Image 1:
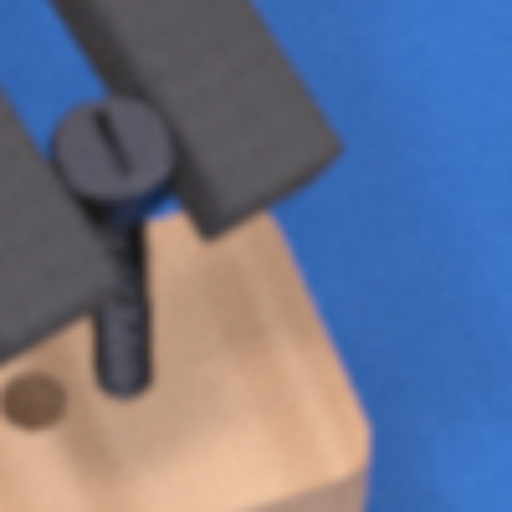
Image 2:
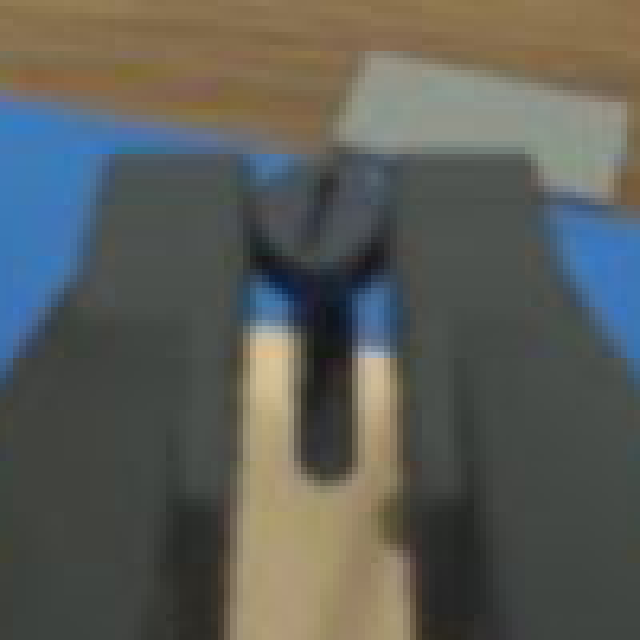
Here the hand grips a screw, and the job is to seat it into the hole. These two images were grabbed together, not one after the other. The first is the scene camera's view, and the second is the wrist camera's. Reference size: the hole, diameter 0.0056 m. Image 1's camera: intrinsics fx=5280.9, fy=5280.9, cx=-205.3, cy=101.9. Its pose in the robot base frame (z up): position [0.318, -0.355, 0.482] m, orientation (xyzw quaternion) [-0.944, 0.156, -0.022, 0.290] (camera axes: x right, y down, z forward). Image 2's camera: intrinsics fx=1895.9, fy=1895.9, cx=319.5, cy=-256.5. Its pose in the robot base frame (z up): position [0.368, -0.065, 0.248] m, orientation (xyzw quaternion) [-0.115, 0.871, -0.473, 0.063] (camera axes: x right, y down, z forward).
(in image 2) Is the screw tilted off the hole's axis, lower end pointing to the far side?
Yes
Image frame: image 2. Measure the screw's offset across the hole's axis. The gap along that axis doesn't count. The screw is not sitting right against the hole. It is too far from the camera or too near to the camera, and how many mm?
Too far from the camera, by 3.4 mm.
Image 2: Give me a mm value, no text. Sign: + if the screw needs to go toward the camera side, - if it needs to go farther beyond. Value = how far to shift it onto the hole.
3.4
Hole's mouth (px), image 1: [32, 401]
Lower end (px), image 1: [124, 377]
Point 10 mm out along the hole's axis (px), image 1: [31, 336]
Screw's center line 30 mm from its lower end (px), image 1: [112, 143]
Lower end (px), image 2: [327, 458]
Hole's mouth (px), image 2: [410, 521]
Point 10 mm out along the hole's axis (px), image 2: [413, 437]
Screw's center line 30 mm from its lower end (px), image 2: [319, 211]
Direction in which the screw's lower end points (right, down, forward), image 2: [0.02, 0.79, 0.62]
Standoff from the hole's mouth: 2.7 mm
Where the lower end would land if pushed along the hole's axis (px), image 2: [327, 479]
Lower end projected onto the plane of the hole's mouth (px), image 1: [124, 394]
